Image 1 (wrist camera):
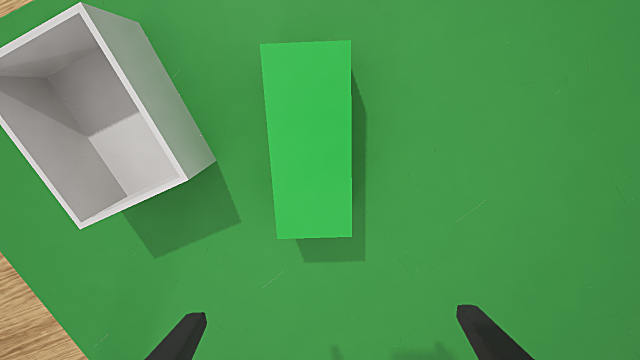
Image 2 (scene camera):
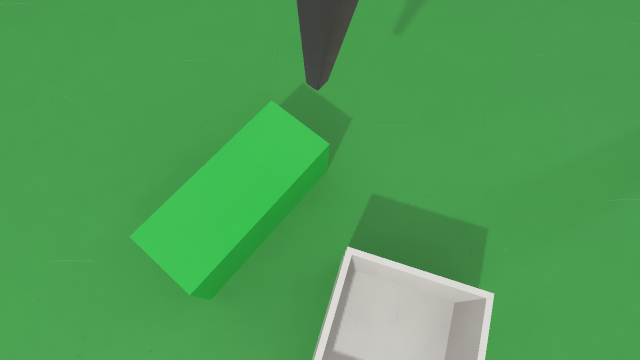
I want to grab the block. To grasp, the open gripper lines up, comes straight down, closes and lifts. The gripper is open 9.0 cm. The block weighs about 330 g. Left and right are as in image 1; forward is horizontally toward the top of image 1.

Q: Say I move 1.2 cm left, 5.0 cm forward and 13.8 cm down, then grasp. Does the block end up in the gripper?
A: Yes.
